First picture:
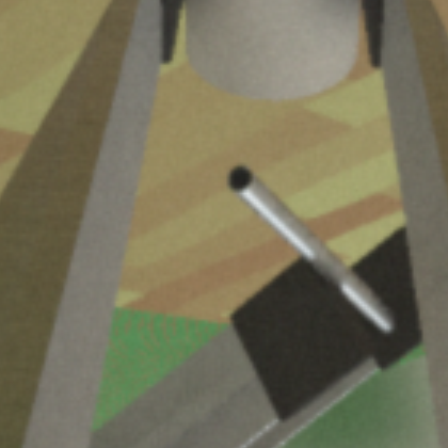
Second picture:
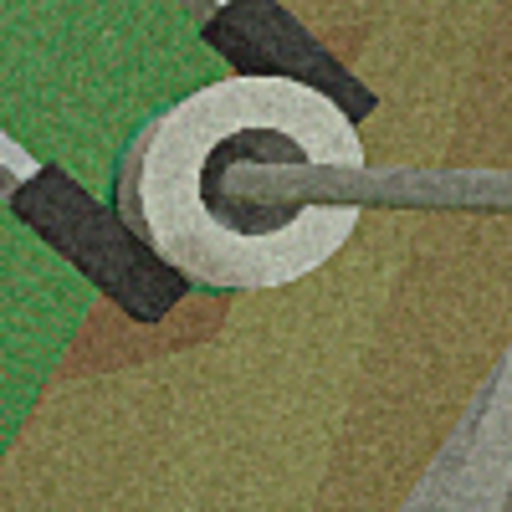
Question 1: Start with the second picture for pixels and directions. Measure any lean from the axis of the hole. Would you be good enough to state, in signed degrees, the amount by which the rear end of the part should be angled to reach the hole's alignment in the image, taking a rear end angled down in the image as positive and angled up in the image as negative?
-3°

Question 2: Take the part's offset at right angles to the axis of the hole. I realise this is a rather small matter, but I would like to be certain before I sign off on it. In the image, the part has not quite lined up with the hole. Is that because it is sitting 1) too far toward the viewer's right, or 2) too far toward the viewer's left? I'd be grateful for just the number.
2

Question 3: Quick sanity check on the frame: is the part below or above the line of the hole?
Below

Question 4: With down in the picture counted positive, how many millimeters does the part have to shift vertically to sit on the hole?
-1.2 mm

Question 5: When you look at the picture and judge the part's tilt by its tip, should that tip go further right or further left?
The tip should go further right.

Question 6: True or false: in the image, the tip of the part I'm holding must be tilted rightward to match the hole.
True
